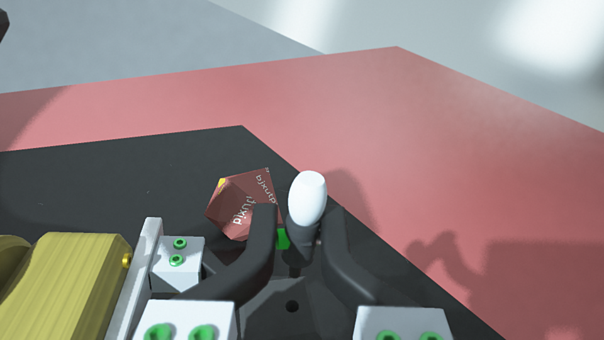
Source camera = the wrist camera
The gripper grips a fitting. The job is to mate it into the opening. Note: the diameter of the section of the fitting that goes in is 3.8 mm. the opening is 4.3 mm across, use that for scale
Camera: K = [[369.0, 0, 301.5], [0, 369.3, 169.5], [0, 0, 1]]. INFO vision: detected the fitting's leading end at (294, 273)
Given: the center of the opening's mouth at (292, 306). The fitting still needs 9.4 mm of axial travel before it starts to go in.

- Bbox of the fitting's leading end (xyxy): [288, 268, 300, 278]
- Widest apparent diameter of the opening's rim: 14 px
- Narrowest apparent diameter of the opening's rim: 12 px
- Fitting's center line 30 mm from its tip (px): (307, 198)
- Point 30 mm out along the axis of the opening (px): (296, 237)
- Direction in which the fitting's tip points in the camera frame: [-0.13, 0.82, 0.57]
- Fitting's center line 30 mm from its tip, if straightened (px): (298, 198)
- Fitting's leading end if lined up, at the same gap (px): (293, 286)

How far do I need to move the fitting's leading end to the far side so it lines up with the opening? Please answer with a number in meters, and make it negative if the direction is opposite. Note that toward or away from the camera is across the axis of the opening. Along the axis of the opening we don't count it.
-0.0048

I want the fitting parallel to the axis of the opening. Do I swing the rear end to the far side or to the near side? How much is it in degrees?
Near side, 0.7°

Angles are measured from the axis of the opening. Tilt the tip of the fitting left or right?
Right

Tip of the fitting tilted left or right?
Left
